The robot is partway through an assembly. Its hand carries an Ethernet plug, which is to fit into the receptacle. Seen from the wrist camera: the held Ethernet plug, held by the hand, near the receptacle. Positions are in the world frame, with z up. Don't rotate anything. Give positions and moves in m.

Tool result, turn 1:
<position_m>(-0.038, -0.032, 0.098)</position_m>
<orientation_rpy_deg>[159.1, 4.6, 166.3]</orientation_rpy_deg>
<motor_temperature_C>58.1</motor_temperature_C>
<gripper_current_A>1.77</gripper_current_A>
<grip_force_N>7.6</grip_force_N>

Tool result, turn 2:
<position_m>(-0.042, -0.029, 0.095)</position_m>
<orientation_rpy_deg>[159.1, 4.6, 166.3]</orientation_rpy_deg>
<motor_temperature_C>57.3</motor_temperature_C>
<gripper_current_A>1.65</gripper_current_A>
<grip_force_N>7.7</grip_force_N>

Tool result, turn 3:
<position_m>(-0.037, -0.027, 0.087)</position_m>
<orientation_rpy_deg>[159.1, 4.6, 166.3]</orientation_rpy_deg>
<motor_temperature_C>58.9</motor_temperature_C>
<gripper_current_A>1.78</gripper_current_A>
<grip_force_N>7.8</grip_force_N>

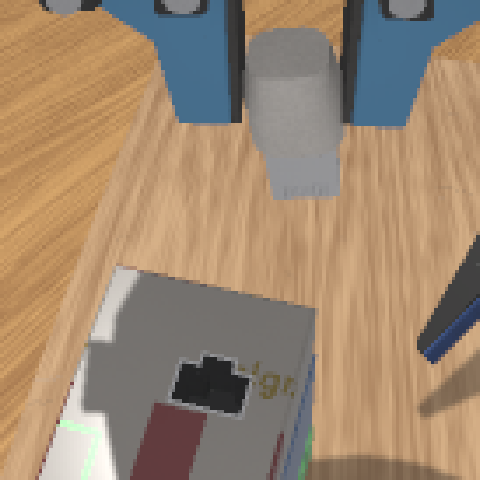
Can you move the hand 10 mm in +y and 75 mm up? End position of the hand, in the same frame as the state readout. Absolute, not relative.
(-0.037, -0.017, 0.162)
